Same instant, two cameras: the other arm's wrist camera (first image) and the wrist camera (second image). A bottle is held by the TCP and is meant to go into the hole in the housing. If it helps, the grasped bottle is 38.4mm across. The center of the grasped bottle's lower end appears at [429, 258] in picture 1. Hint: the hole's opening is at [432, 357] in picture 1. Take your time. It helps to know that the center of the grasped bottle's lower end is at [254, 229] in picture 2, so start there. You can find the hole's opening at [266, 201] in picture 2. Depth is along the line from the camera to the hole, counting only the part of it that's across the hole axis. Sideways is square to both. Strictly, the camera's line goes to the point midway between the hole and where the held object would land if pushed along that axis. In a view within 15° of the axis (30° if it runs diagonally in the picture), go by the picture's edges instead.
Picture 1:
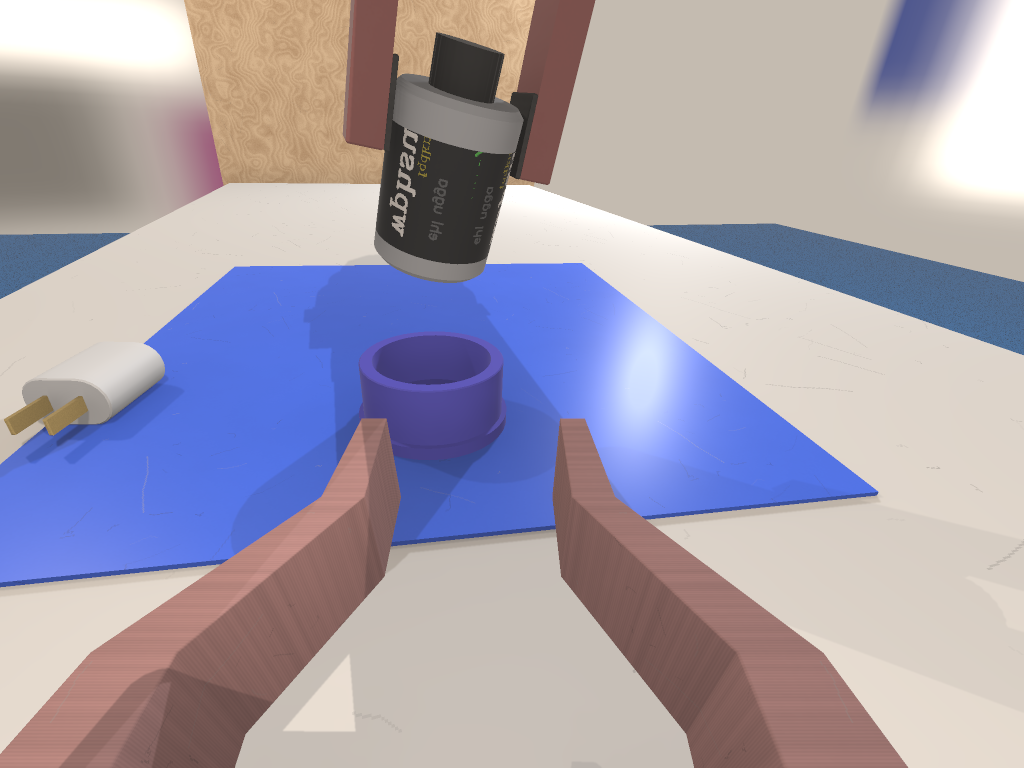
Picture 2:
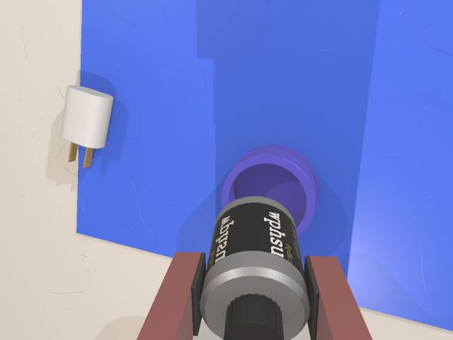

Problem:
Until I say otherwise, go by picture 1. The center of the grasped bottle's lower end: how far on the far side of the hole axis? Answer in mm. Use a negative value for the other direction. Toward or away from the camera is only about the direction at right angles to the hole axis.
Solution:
-1.8
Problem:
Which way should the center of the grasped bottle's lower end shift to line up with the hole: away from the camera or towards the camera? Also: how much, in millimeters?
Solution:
away, 1.8 mm
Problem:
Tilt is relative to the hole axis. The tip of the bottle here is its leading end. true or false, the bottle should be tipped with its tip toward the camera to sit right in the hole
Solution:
true
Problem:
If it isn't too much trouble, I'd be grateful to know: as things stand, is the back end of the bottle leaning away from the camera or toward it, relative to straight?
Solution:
Toward
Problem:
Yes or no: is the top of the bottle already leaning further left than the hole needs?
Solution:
no
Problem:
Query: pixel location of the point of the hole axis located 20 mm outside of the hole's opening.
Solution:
[430, 307]
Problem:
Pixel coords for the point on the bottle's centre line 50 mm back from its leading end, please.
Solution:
[460, 98]
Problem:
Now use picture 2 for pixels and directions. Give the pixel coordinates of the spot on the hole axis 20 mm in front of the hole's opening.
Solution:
[261, 213]
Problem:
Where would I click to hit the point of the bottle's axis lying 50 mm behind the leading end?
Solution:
[254, 311]
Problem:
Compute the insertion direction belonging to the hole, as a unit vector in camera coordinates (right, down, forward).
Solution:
[0.26, -0.21, 0.94]
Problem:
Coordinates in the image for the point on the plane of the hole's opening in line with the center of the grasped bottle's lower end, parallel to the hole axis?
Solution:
[266, 204]
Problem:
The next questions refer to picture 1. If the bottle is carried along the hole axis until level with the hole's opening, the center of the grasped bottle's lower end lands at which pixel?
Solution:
[433, 359]
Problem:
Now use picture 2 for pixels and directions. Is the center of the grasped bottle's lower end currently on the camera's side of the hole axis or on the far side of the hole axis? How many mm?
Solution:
far side, 1.7 mm
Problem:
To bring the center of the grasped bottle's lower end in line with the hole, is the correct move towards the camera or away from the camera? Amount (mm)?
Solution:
towards, 1.7 mm
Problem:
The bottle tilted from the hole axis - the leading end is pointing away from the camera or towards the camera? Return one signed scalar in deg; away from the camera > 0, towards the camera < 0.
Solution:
-8
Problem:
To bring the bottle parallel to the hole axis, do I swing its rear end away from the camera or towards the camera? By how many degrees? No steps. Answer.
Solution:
towards, 8 deg
